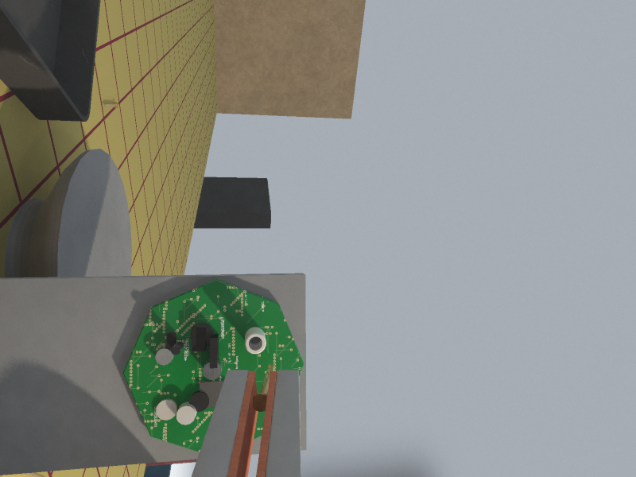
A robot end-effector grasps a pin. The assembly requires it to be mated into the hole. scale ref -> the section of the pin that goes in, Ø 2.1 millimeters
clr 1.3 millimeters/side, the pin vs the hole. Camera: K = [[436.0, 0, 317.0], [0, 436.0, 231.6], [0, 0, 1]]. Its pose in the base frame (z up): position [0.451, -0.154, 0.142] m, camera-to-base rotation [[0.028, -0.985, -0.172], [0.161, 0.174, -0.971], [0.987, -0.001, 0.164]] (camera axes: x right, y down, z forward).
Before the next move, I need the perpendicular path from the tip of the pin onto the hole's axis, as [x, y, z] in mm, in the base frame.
[4.6, -1.0, -5.3]

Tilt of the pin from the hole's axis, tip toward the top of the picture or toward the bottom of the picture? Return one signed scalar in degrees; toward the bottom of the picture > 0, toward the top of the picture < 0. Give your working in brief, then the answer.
Tip at (272, 363)
30 mm back along its center line: (260, 402)
If it were straight, that would be at (279, 393)
The difference has a component of 8.7 px toward the bottom of the picture
At about 3.87 px/mm, that's 8.7 / 3.87 = 2.2 mm
Its back end leans asin(2.2 / 30) = 4° that way, so its tip points toward the top of the picture
Answer: -4

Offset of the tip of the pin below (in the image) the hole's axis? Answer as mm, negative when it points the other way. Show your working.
Tip at (272, 363), hole at (255, 343)
Gap along the axis ≈ 8.7 mm
Pushed straight in, it lands at (271, 356)
Its miss has a component of 13.6 px toward the bottom of the picture
Scale that way ≈ 2.89 px/mm
Offset = 13.6 / 2.89 = 4.7 mm
Answer: 4.7

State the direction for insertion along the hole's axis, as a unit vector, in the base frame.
[-0.21, -0.98, 0.00]

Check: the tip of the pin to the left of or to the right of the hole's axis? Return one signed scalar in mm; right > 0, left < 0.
5.4

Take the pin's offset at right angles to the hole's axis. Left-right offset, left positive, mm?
-5.4 mm

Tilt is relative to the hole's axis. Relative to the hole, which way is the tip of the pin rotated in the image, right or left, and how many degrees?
Right, 9 degrees

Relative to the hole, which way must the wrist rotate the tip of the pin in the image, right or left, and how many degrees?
Left, 9 degrees

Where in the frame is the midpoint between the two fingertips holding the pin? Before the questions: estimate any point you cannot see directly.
(264, 390)

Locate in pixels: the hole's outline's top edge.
(255, 336)

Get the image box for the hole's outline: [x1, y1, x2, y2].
[248, 336, 262, 350]

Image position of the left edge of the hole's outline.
(248, 343)

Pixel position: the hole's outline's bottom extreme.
(255, 350)

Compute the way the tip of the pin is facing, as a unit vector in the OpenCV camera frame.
[0.00, -0.04, 1.00]

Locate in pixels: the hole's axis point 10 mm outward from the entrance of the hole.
(256, 350)

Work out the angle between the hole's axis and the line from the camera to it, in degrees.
12 deg
